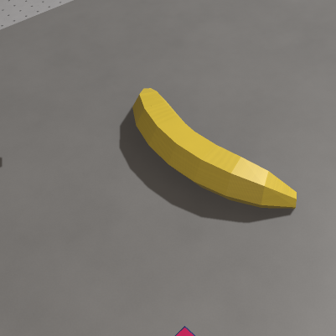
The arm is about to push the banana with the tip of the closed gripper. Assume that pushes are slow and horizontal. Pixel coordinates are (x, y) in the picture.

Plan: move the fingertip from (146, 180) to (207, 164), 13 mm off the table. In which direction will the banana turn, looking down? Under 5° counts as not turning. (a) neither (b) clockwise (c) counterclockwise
c
